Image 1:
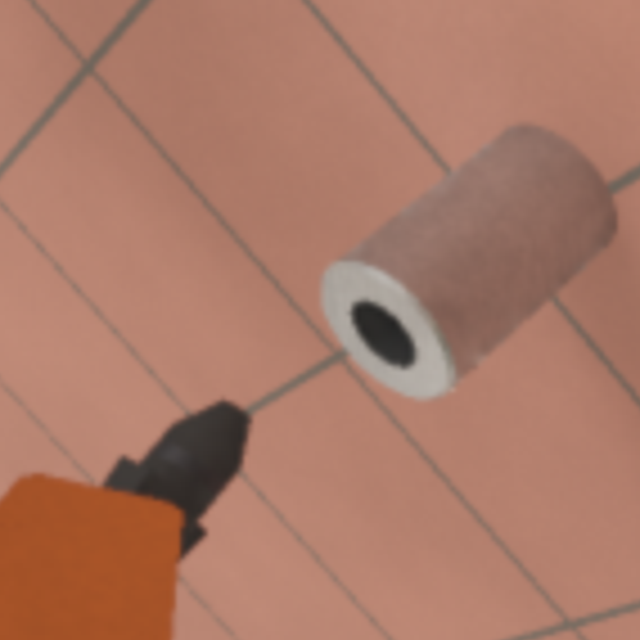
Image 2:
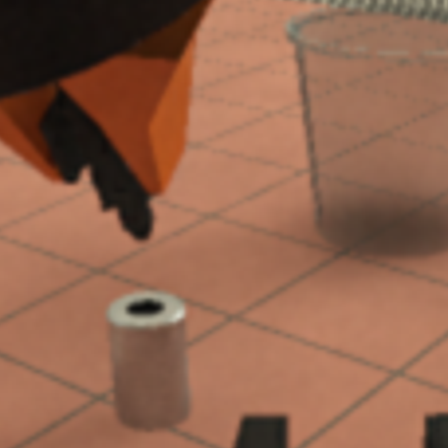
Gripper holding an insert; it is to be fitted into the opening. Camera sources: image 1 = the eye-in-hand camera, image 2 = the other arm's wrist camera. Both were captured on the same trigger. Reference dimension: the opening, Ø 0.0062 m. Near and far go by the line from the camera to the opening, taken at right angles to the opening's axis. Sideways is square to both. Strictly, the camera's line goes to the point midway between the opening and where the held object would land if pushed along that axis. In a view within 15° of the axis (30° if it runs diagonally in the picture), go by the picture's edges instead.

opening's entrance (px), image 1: [383, 334]
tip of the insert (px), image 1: [236, 410]
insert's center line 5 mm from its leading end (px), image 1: [189, 467]
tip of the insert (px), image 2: [144, 238]
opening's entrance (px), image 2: [145, 308]
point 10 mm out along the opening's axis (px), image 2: [141, 254]
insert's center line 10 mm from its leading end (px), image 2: [125, 186]
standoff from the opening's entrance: 11.6 mm
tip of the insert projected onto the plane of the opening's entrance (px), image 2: [148, 300]
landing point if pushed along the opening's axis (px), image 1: [353, 315]

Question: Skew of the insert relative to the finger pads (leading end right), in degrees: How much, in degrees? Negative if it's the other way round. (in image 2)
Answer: +11

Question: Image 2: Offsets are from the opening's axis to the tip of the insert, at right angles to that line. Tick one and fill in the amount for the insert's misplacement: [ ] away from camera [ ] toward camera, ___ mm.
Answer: Away from camera, 3.0 mm

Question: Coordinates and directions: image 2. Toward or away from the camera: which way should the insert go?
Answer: Toward the camera

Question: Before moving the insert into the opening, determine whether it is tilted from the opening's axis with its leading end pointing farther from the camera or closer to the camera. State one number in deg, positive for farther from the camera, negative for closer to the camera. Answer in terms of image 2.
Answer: +3

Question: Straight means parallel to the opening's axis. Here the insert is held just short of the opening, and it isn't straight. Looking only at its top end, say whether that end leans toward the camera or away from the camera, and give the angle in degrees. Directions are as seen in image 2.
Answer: Toward the camera, 3°

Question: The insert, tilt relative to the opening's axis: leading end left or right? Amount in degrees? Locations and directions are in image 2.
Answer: 14° right

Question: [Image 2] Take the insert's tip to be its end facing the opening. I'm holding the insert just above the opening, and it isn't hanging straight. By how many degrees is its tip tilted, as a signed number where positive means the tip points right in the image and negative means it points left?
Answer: 14°
